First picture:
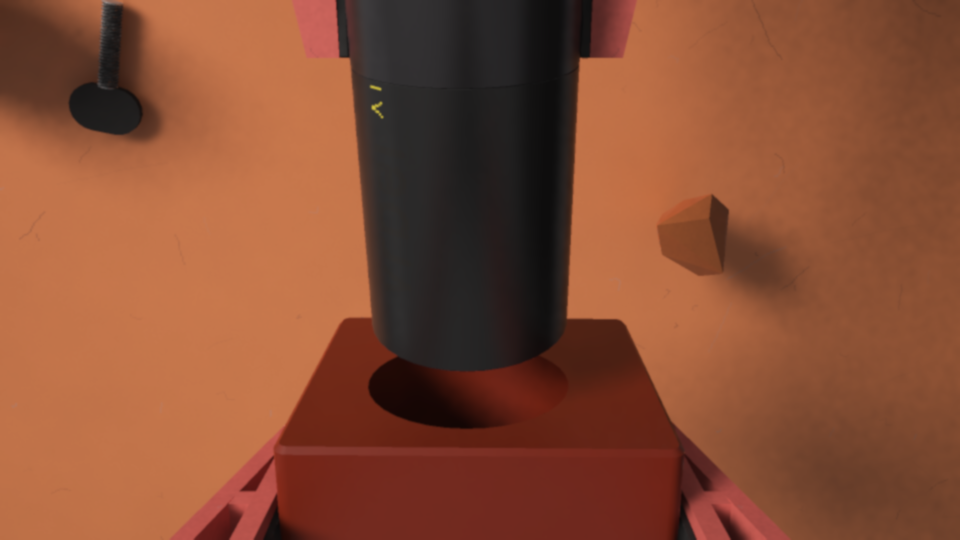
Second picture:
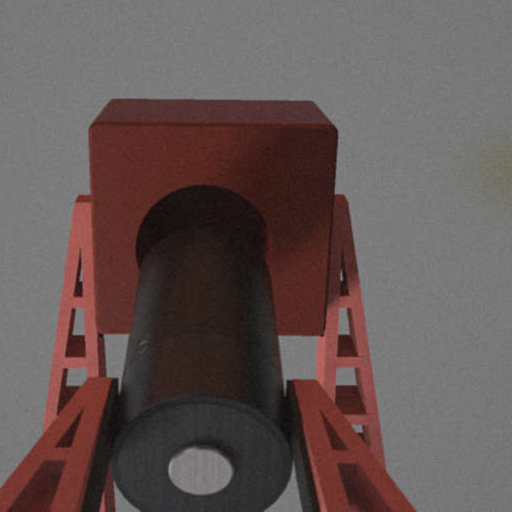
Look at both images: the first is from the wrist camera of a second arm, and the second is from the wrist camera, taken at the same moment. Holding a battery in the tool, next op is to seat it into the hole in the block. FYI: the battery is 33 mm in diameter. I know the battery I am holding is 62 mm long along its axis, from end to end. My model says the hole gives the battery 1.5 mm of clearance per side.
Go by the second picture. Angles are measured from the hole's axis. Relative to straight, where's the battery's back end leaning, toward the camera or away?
It's leaning away from the camera.
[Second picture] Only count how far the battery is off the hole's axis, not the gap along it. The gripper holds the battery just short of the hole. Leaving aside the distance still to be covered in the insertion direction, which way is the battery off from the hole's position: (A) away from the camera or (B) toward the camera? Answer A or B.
A
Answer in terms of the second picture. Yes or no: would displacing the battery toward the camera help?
Yes
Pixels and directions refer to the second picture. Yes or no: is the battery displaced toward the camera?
No
